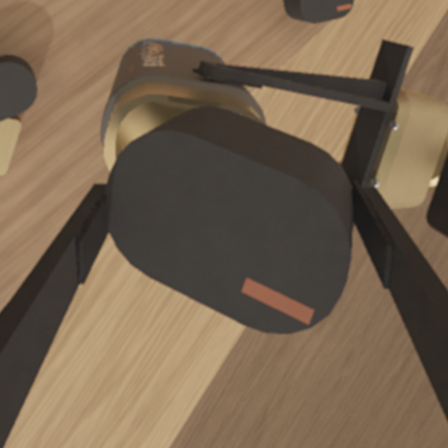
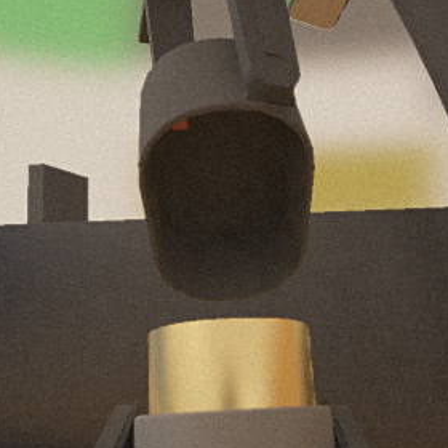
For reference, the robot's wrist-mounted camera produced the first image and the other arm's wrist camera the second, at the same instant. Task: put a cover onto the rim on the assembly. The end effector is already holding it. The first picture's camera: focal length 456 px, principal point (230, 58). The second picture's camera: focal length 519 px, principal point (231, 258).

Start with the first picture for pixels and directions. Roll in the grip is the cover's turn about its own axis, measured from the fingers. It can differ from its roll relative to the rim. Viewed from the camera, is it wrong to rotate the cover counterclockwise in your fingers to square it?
No

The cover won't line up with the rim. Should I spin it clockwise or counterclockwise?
Spin it 5° counterclockwise.

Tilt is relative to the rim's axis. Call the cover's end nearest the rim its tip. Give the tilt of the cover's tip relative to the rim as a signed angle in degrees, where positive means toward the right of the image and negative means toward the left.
+23°

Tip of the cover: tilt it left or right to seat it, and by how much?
Left by 23°

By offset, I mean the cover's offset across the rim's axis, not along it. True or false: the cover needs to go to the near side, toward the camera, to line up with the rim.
True

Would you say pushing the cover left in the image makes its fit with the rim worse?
No

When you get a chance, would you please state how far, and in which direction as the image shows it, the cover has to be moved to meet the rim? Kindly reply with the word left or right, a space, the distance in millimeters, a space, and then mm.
left 13.8 mm

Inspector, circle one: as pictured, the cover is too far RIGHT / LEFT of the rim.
Right

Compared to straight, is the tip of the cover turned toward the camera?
No

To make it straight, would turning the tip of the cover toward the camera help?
Yes
